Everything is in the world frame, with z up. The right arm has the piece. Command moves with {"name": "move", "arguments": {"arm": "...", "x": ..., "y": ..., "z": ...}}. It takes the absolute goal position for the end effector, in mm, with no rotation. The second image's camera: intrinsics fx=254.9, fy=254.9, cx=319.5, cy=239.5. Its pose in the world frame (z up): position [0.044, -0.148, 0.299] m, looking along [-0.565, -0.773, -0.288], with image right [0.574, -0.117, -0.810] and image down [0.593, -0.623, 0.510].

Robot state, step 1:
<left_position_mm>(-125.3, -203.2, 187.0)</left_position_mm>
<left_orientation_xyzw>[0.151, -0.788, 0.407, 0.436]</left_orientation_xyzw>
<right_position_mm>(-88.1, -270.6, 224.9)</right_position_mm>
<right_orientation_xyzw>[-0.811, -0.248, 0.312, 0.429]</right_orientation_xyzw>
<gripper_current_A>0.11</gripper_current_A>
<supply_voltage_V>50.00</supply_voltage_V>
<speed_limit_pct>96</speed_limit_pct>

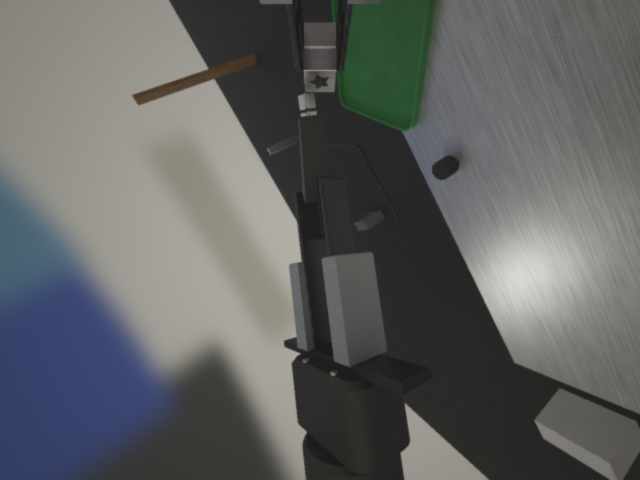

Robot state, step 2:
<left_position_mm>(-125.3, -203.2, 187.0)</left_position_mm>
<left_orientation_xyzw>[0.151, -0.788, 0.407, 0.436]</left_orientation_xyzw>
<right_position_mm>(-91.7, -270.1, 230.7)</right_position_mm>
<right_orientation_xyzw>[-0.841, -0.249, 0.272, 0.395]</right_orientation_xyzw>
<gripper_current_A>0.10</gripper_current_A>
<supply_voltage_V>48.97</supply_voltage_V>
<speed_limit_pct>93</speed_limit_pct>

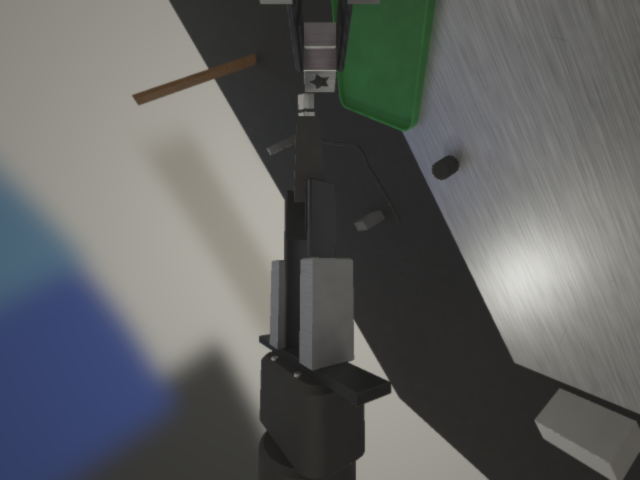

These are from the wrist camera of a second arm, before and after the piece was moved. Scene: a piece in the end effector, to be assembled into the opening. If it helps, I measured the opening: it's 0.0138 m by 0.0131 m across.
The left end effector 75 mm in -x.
{"name": "move", "arguments": {"arm": "left", "x": -200.3, "y": -203.2, "z": 187.0}}
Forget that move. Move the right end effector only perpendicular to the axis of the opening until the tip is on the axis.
{"name": "move", "arguments": {"arm": "right", "x": -82.9, "y": -265.2, "z": 224.9}}
